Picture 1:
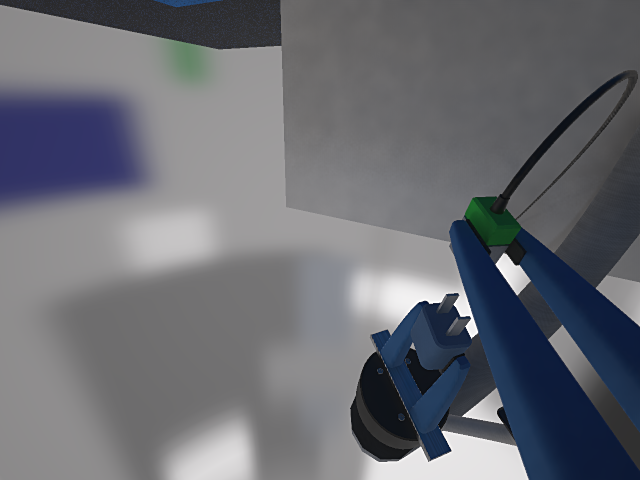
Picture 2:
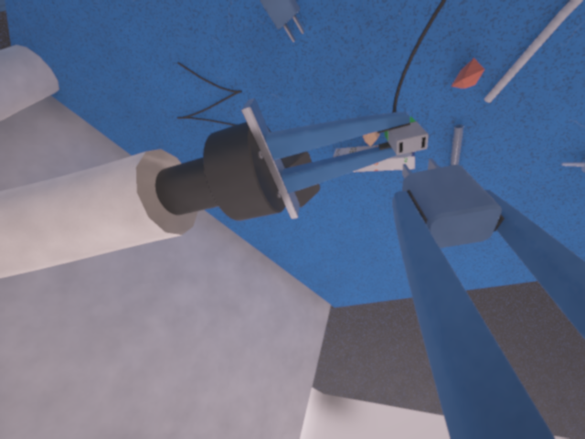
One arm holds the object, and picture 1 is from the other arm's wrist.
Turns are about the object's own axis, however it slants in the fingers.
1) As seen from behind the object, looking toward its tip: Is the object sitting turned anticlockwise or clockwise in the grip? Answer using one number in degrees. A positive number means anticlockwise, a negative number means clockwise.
13
